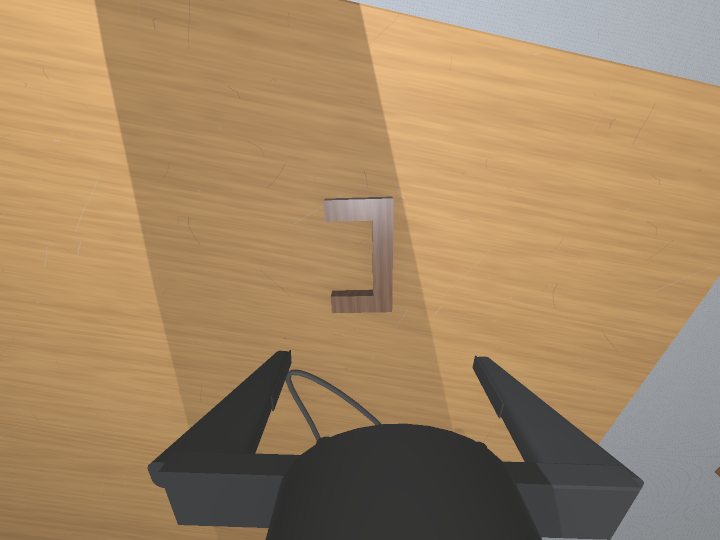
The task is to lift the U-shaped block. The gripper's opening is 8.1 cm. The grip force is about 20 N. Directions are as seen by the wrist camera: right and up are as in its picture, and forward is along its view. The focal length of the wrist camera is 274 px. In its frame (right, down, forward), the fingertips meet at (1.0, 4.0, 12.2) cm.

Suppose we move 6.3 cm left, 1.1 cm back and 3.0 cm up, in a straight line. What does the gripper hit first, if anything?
Nothing

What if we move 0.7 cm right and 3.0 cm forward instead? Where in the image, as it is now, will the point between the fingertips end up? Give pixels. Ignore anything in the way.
(390, 341)

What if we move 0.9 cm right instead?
(402, 358)

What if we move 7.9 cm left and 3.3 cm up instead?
(204, 283)

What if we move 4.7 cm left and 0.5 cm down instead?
(275, 370)
